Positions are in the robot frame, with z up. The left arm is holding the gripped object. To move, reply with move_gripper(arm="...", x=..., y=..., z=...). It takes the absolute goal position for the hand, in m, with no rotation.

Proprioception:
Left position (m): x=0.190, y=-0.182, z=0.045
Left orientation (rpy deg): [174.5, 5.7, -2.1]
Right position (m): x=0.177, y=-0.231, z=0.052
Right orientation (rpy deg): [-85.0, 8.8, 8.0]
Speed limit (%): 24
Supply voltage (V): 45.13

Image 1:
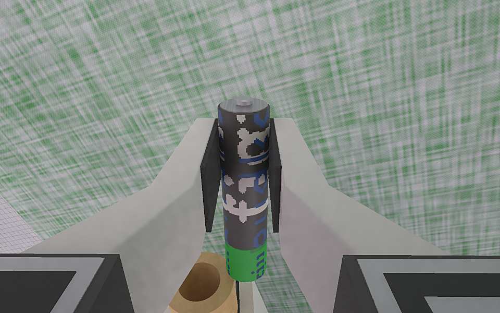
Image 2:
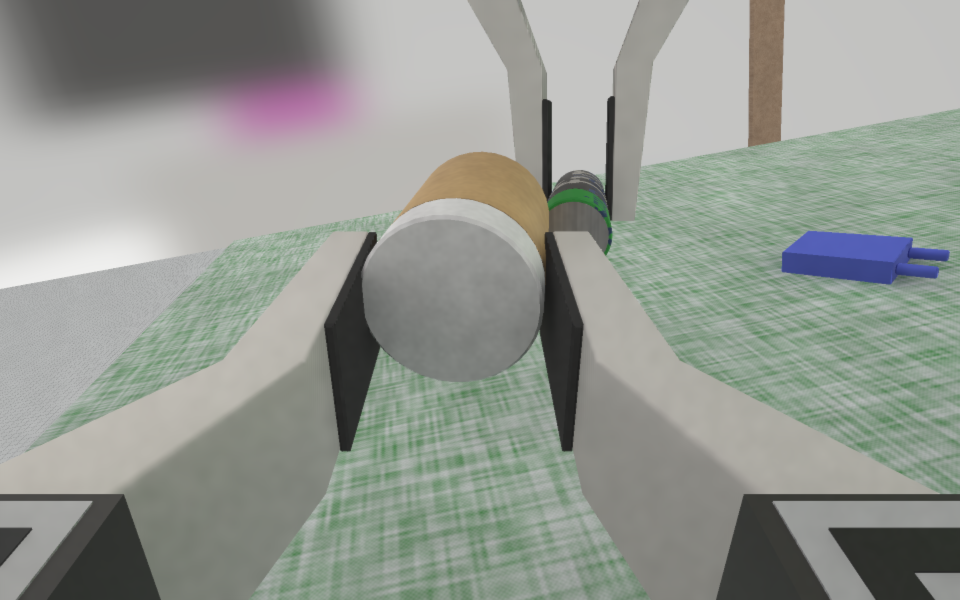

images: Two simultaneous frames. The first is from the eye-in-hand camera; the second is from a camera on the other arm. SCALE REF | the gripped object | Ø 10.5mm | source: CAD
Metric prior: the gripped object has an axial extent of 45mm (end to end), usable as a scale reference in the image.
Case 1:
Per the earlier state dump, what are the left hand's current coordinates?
x=0.190, y=-0.182, z=0.045
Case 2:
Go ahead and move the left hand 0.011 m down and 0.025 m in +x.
move_gripper(arm="left", x=0.215, y=-0.182, z=0.034)
